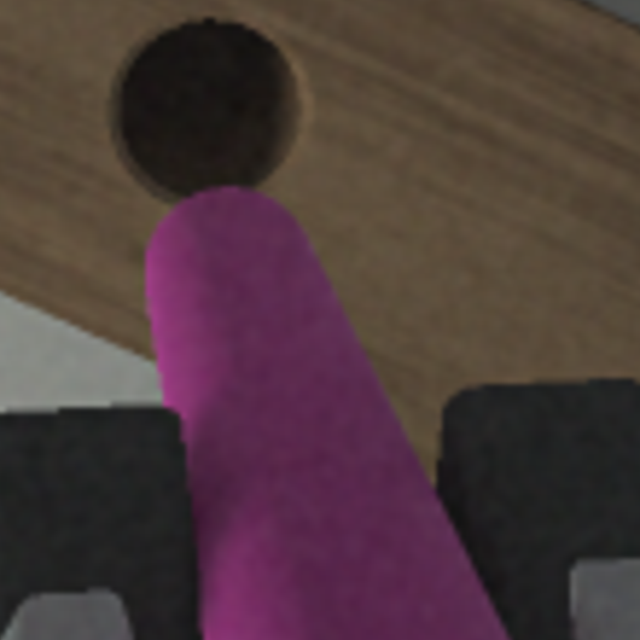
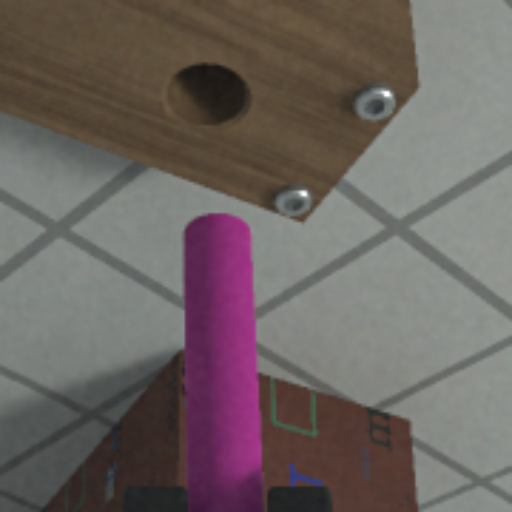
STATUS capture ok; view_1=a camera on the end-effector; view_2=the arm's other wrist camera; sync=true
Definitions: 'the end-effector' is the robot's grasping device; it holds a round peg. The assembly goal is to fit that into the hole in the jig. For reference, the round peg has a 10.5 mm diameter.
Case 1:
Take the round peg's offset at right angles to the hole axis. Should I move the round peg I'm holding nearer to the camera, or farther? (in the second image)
I should move it farther.

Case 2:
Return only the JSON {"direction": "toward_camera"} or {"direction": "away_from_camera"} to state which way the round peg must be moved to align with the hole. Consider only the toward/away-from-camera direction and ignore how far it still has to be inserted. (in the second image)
{"direction": "away_from_camera"}

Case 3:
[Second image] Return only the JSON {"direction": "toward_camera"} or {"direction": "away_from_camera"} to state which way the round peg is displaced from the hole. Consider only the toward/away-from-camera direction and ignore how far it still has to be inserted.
{"direction": "toward_camera"}

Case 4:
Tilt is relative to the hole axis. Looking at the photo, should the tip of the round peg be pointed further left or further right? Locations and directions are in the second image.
It should be pointed further right.

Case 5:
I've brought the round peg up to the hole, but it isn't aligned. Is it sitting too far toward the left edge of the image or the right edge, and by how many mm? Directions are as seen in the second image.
The right edge, 1.9 mm

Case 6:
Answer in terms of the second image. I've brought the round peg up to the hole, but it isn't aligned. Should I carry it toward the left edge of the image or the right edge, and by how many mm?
The left edge, 1.9 mm

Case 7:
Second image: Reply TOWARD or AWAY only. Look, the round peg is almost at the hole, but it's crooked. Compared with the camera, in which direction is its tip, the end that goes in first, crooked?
TOWARD
